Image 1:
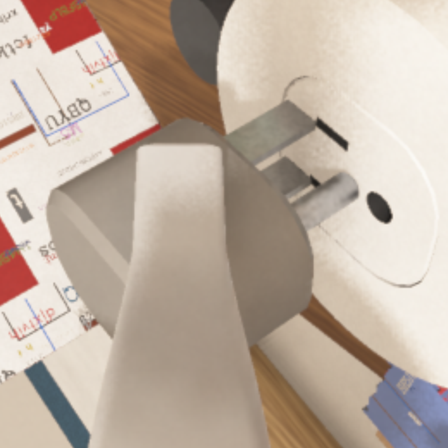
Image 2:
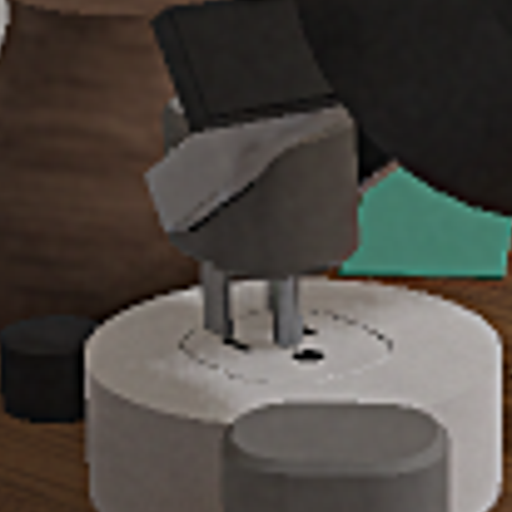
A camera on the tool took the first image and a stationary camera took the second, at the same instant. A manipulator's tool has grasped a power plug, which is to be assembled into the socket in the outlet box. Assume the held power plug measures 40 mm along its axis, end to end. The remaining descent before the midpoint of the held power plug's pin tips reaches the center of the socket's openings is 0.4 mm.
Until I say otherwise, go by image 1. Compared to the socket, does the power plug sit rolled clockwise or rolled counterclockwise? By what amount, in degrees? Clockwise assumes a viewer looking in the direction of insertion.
0°
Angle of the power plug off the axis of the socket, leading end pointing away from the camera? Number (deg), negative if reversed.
-1
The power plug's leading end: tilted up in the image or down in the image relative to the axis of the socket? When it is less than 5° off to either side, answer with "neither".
neither
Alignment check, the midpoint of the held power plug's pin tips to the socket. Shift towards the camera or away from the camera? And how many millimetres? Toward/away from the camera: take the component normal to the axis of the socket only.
Towards, 2.8 mm
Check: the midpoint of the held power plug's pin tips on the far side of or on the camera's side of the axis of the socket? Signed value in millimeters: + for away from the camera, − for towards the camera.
2.8
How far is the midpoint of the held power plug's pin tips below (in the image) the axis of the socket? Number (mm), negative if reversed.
-4.9
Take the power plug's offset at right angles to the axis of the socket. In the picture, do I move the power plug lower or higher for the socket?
Move it lower in the picture.
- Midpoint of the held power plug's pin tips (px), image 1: x=323, y=161
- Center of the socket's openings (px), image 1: x=351, y=183
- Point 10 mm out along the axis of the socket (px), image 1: x=300, y=214
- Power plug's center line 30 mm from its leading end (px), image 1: x=162, y=261
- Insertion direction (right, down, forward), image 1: [0.81, -0.45, 0.38]
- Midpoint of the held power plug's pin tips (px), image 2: x=268, y=334
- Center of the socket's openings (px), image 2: x=287, y=345
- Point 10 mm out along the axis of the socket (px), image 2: x=286, y=289
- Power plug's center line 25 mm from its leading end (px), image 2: x=261, y=192
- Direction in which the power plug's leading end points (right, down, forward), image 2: [0.02, 0.92, 0.39]
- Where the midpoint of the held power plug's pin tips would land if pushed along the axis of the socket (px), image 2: x=268, y=336
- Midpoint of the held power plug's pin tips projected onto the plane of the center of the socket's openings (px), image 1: x=325, y=160
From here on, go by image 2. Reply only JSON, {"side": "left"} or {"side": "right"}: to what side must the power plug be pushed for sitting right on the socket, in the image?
{"side": "right"}
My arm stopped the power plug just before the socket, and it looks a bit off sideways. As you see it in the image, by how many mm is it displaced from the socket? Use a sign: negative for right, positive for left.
+3.1 mm
